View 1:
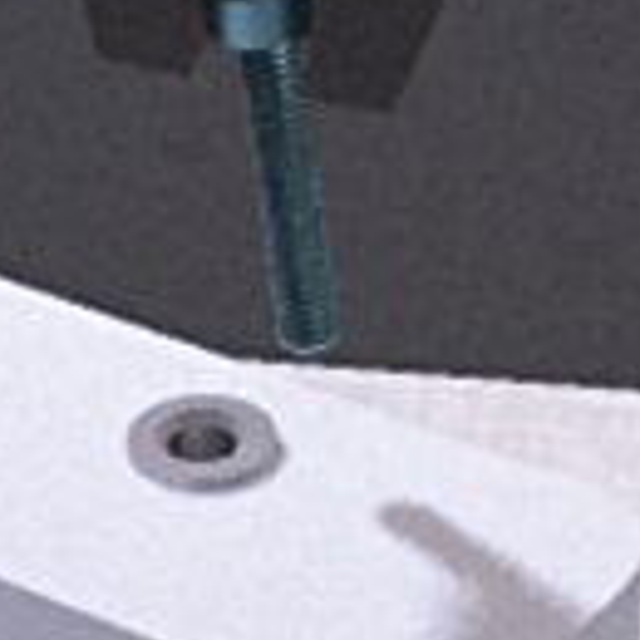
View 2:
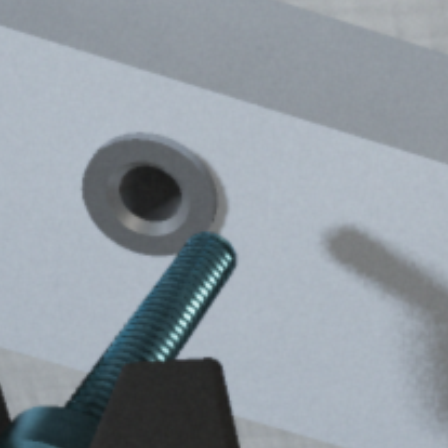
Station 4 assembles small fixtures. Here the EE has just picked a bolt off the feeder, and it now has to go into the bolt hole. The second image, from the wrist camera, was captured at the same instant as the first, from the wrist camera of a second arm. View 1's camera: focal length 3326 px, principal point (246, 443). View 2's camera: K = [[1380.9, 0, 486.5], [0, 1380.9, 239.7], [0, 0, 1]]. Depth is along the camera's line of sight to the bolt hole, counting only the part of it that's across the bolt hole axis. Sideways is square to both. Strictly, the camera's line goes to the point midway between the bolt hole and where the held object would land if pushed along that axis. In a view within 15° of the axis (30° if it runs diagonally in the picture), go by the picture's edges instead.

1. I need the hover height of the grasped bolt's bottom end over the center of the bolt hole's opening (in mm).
10.8 mm
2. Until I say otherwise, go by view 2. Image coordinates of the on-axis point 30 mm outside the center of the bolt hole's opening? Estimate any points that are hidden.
(33, 384)
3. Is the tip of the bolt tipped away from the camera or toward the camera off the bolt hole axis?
Toward
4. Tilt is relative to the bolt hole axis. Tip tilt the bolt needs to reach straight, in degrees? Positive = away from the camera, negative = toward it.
+3.5°
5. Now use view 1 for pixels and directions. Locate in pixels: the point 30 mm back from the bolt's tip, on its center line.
(264, 4)
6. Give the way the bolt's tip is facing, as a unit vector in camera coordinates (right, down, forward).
[0.12, 0.84, 0.53]
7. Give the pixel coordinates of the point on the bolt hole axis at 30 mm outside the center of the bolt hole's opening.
(192, 120)
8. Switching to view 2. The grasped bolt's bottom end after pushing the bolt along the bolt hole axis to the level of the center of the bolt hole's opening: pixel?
(241, 195)
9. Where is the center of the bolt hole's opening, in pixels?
(147, 199)
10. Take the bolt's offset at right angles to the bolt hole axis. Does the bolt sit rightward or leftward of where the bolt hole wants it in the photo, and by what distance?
Rightward, 7.5 mm
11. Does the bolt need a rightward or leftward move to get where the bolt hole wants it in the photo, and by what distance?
Leftward, 7.5 mm
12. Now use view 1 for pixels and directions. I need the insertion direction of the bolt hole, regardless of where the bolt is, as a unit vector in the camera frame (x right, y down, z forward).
[0.02, 0.83, 0.56]
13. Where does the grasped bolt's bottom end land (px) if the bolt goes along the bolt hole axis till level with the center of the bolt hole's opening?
(310, 446)
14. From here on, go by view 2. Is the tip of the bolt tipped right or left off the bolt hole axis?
Right
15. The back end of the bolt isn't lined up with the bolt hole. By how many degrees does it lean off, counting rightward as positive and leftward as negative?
-5.2°
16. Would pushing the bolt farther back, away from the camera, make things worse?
No
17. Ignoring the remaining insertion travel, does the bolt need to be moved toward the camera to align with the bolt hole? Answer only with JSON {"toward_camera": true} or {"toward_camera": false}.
{"toward_camera": false}
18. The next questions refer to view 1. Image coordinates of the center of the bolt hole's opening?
(202, 435)
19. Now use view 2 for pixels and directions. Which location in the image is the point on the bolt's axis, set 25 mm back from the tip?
(89, 428)
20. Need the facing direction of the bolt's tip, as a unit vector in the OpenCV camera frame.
[0.19, -0.50, 0.84]
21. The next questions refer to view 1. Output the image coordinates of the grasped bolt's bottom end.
(309, 337)
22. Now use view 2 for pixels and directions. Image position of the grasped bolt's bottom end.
(212, 254)
